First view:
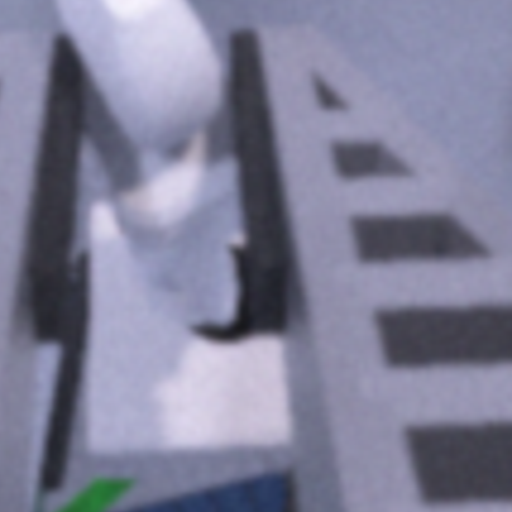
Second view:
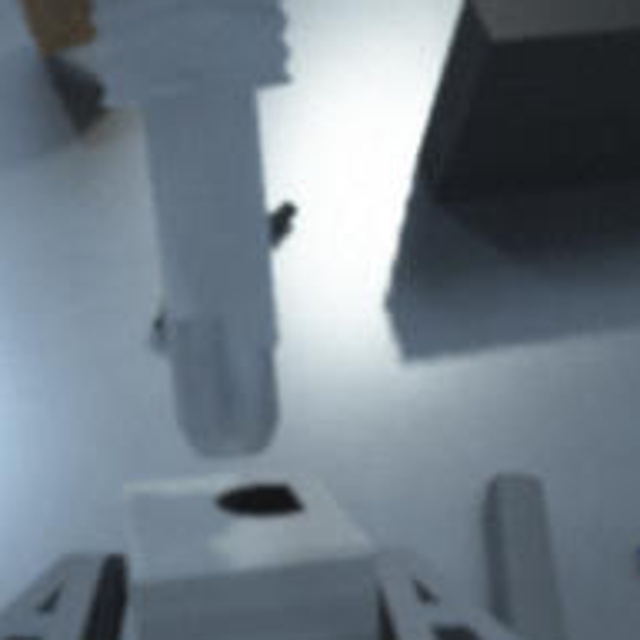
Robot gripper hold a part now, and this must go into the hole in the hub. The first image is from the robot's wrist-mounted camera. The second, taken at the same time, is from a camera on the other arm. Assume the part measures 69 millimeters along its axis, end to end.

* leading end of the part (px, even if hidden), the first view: [193, 280]
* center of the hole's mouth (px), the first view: [225, 292]
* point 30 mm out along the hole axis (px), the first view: [226, 197]
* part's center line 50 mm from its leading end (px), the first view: [148, 85]
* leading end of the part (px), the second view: [233, 448]
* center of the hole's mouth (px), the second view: [267, 499]
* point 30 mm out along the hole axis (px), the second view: [256, 217]
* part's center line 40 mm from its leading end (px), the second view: [190, 48]
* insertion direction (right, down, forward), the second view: [0.04, 0.98, 0.22]
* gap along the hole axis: 6 mm
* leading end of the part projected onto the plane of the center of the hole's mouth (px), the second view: [235, 503]
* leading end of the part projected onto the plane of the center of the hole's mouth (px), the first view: [194, 297]
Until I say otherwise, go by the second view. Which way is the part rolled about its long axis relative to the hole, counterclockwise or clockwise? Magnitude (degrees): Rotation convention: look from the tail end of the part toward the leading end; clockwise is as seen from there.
counterclockwise, 27 degrees
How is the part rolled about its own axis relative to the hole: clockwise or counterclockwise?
counterclockwise
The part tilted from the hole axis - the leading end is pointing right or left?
right
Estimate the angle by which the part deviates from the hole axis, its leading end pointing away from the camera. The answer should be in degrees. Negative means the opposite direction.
0
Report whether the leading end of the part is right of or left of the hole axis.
left
